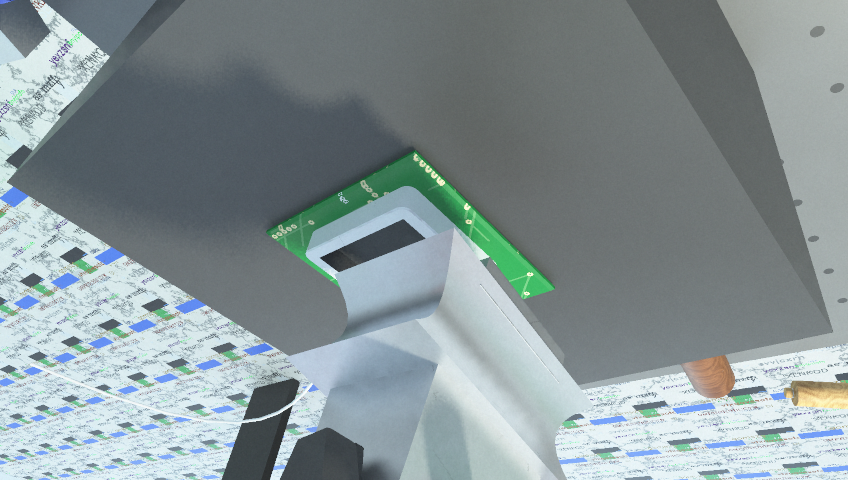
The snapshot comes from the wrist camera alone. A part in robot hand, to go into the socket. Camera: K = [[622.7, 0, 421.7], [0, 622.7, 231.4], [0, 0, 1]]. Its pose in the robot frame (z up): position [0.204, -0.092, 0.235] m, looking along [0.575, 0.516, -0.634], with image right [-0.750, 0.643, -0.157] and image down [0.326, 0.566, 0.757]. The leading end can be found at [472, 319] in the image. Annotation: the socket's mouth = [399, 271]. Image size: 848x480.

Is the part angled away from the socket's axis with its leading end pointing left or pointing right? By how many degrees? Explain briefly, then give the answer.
Leading end at [472, 319]
30 mm back along its center line: [435, 430]
If it were straight, that would be at [456, 444]
The difference has a component of 24.1 px left
At about 5.0 px/mm, that's 24.1 / 5.0 = 4.8 mm
Its tail end leans asin(4.8 / 30) = 9° that way, so its leading end points right
Final answer: right, 9°
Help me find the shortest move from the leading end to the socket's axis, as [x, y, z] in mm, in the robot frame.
[25.6, -3.4, 0.0]
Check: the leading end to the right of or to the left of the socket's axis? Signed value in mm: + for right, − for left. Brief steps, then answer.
Leading end at [472, 319], socket at [399, 271]
Gap along the axis ≈ 21.0 mm
Pushed straight in, it lands at [480, 249]
Its miss has a component of 76.6 px right
Scale that way ≈ 3.78 px/mm
Offset = 76.6 / 3.78 = 20.3 mm
Final answer: 20.3
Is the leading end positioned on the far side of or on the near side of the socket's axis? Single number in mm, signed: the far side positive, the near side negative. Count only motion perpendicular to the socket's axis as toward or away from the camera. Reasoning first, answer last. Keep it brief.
Leading end at [472, 319], socket at [399, 271]
Gap along the axis ≈ 21.0 mm
Pushed straight in, it lands at [480, 249]
Its miss has a component of 36.2 px to the near side
Scale that way ≈ 2.28 px/mm
Offset = 36.2 / 2.28 = 15.9 mm
Final answer: -15.9
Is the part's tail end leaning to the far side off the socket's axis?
no
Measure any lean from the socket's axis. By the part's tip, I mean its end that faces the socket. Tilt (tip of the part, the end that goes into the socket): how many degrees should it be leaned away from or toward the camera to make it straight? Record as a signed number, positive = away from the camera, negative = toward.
-7°
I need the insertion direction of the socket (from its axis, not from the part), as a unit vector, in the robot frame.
[0.00, 0.00, -1.00]
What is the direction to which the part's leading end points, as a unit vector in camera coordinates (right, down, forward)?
[0.30, -0.63, 0.71]
